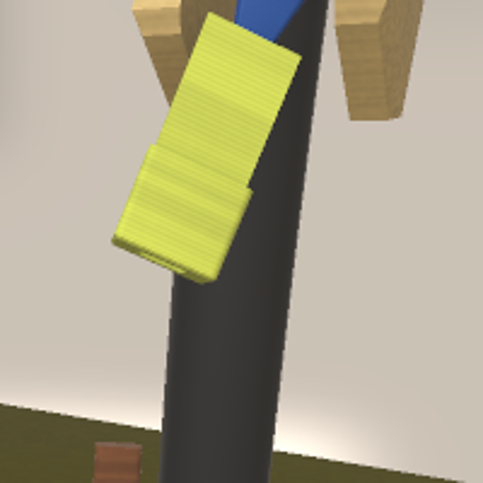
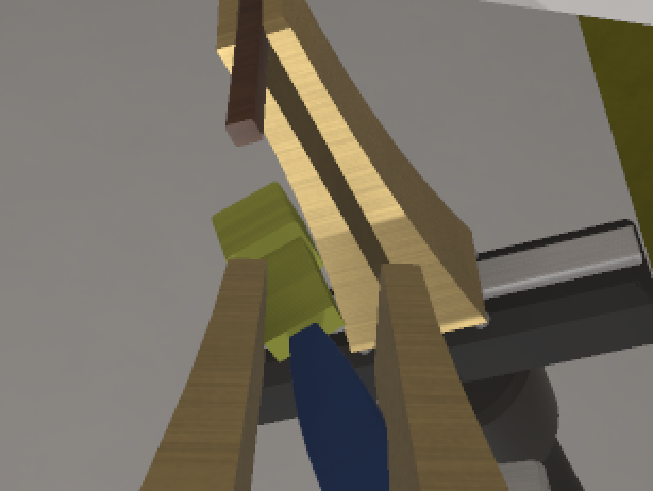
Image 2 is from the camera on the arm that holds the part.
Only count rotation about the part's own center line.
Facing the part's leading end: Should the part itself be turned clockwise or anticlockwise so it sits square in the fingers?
Anticlockwise
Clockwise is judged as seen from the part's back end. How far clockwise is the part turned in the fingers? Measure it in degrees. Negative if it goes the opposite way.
-25
